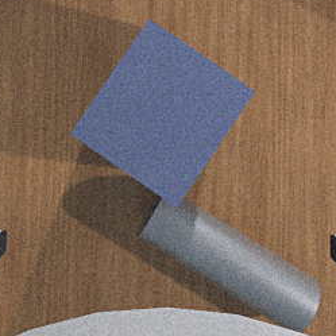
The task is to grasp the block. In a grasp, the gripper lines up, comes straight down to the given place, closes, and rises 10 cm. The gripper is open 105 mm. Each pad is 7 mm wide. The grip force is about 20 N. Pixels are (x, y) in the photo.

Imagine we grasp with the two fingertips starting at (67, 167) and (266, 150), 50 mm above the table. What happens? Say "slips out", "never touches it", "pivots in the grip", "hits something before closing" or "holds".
slips out
